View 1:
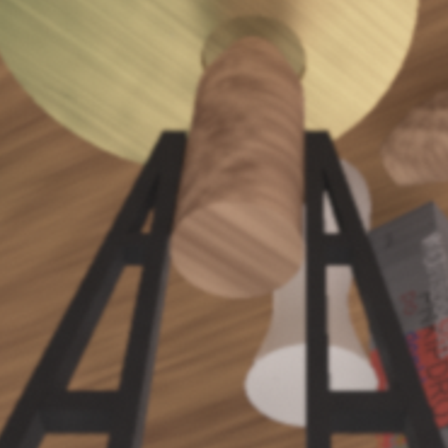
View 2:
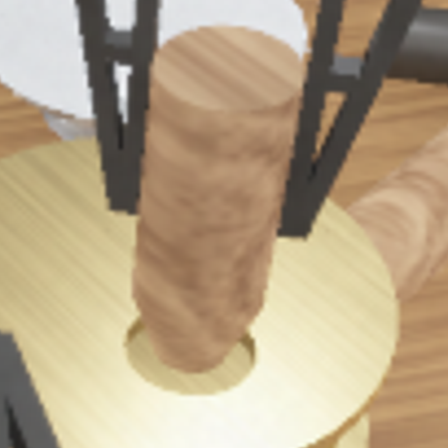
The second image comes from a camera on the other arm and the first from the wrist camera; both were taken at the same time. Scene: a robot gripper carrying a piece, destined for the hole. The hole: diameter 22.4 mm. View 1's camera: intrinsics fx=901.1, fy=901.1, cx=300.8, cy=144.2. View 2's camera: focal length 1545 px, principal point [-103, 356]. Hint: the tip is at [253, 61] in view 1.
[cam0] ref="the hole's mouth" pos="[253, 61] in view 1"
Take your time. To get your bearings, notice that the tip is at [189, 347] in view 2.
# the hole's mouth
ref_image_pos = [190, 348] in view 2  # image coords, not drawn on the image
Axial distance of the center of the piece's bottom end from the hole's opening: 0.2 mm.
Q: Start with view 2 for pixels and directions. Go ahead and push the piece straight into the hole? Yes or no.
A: Yes. It's lined up and straight, so guide it straight in.
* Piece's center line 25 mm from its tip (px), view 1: [247, 133]
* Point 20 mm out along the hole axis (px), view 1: [249, 117]
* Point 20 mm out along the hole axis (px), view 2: [203, 260]
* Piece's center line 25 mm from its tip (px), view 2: [205, 235]
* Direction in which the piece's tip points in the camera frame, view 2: [0.04, 0.71, 0.71]
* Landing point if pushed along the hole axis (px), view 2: [189, 348]
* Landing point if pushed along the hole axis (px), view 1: [253, 61]

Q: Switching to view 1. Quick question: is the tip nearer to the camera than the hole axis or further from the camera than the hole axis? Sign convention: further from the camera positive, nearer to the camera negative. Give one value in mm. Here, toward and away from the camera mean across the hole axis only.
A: -0.1
